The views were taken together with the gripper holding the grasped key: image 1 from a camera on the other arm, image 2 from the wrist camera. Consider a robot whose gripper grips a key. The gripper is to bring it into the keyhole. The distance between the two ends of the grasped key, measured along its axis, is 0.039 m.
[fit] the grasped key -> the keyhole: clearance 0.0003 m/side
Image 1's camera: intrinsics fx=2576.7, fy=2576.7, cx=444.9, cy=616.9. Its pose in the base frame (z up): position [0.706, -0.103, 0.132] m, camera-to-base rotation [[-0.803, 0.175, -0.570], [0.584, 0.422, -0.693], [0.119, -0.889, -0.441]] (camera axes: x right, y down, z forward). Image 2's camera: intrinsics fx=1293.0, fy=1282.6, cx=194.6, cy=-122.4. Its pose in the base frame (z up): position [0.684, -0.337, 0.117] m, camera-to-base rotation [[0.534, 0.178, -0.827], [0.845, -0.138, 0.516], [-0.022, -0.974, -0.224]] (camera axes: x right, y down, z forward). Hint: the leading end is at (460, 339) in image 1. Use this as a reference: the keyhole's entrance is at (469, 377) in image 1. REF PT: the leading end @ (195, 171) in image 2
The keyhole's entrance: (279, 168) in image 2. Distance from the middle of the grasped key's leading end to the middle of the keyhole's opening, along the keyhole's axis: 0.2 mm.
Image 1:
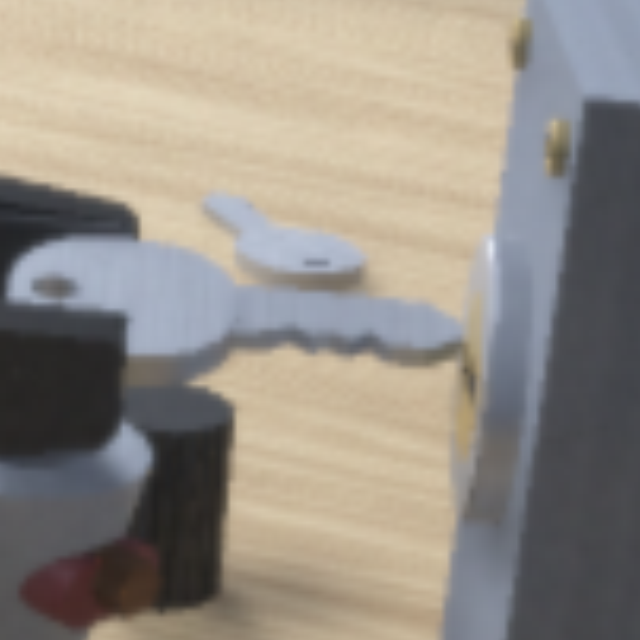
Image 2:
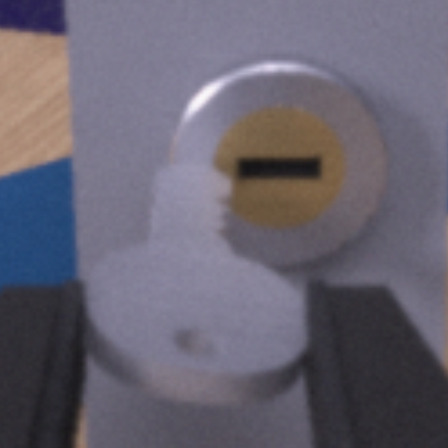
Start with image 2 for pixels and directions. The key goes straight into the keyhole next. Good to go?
No. Turn the key 10° anticlockwise, as seen from its tail end. Shift the key 9 mm to the right. Then guide it straight in.
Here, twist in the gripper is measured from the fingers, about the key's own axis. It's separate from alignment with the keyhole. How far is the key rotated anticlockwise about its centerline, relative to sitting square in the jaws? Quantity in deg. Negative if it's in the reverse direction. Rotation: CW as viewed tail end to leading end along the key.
-9
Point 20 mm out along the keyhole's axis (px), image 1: (231, 356)
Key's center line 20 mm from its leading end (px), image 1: (231, 318)
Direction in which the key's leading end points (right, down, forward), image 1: [0.99, 0.08, 0.11]
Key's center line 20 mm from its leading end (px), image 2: (195, 264)
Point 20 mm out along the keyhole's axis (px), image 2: (292, 261)
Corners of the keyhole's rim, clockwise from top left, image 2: (236, 158), (321, 156), (321, 178), (237, 180)
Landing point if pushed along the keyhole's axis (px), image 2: (195, 170)
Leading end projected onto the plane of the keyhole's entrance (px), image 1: (462, 339)
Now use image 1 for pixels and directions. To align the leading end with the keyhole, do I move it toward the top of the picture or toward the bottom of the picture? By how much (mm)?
3 mm down
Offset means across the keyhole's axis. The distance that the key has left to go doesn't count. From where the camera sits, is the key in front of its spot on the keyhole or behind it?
behind
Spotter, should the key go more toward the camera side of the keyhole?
Yes
